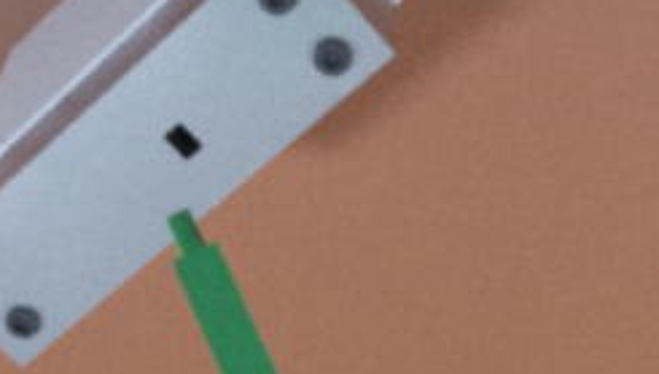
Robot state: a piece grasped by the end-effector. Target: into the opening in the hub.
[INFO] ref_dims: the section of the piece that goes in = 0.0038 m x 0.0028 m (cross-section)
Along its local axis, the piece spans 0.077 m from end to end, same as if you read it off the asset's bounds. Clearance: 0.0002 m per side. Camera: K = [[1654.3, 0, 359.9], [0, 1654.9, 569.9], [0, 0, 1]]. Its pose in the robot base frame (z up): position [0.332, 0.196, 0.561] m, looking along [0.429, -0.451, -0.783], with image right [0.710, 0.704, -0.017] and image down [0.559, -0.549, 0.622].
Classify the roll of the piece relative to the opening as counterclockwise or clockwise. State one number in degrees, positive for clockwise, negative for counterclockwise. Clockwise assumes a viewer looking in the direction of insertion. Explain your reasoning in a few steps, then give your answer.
Across its leading end, its midline runs from (171, 231) to (194, 221)
Matched to the opening, that would run from (173, 235) to (192, 217)
So it's rolled about 22° clockwise
Answer: 22
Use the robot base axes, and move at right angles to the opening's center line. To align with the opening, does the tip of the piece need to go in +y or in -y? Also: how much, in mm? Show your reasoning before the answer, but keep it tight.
Move right ≈ -2.1 mm, along [0.87, 0.49, 0.00]
Move away from the camera ≈ 2.8 mm, along [0.49, -0.87, 0.00]
y: -2.1 × 0.49 + 2.8 × -0.87 = -3.5 mm
Answer: -y, 3.5 mm
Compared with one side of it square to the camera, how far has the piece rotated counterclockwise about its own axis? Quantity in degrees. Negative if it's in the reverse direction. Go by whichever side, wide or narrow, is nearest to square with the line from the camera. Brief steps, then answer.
Across its leading end, its midline runs from (171, 231) to (194, 221)
Square to the camera, that would run from (171, 231) to (195, 221)
So it's rolled about 0°
Answer: 0
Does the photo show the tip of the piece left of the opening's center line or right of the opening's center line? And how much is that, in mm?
Right, 2.1 mm
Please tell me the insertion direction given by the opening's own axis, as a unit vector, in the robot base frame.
[0.00, 0.00, -1.00]
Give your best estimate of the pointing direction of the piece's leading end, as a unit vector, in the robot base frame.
[-0.20, -0.21, -0.96]
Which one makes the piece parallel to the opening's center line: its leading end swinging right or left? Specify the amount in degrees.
Right, 16 deg
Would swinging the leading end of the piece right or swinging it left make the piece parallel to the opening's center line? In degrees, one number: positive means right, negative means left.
16
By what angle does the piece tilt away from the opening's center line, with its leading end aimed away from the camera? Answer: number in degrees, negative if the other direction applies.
5
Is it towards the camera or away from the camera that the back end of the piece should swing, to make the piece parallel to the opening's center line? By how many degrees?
Away, 5 deg
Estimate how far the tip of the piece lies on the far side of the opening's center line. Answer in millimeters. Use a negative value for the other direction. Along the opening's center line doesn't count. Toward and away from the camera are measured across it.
-2.8
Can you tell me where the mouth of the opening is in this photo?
(183, 141)
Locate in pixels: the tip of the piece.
(183, 226)
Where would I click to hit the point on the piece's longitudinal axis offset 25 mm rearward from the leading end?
(235, 342)
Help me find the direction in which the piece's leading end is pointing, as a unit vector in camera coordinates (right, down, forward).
[-0.28, -0.59, 0.76]
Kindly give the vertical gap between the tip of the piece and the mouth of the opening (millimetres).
26.2 mm
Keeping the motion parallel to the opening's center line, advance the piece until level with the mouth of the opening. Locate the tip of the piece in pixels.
(205, 124)
